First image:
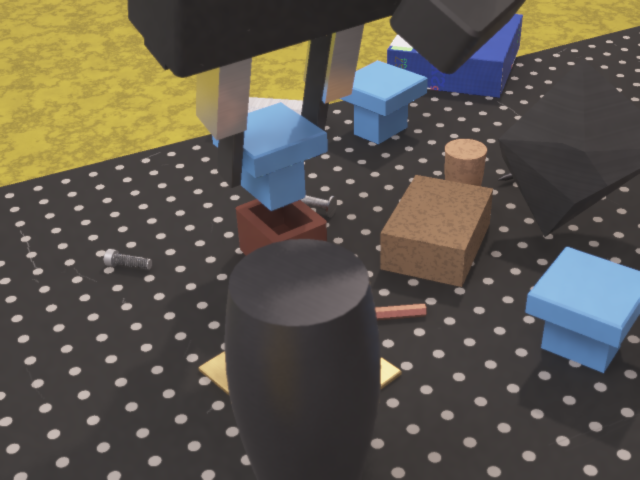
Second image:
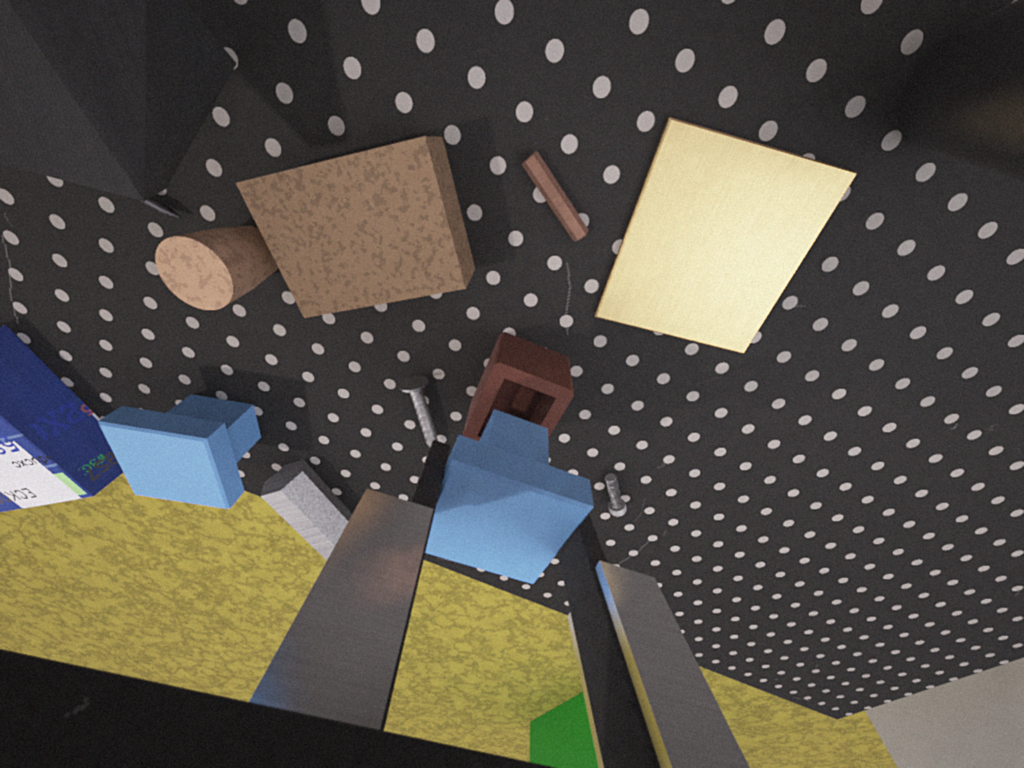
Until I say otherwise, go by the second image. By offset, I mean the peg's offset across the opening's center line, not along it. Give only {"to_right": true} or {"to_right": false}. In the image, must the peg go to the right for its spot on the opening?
{"to_right": true}
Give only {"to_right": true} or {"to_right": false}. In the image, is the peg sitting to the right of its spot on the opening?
{"to_right": false}
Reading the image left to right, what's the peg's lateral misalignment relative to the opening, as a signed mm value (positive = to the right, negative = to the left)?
-2.4 mm
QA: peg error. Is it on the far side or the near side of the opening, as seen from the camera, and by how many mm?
Far side, 6.3 mm
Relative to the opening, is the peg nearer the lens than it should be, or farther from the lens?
Farther
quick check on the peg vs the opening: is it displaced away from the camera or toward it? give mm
away from the camera, 6.3 mm
